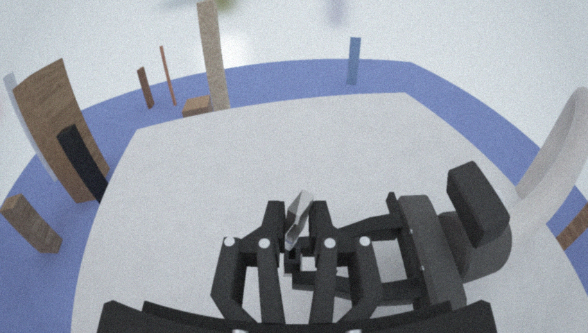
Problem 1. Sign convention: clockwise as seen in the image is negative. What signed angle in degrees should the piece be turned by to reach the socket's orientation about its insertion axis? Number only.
31.8

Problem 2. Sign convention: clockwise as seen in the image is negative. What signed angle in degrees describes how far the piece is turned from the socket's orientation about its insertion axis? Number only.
-31.8

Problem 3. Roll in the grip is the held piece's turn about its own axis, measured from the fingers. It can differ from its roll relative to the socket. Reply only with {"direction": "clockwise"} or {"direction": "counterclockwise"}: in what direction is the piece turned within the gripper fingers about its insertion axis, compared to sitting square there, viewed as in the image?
{"direction": "clockwise"}

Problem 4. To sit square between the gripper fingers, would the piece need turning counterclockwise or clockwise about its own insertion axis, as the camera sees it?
Counterclockwise

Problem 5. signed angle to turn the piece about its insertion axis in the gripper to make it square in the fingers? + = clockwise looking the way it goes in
-32.2°

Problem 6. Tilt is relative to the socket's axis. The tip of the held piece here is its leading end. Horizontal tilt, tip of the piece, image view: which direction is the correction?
Right

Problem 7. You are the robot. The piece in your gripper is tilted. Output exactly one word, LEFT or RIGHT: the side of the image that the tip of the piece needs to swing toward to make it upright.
RIGHT

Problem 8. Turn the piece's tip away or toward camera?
toward

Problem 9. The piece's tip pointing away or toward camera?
away

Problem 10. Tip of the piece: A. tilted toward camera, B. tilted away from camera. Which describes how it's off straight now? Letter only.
B
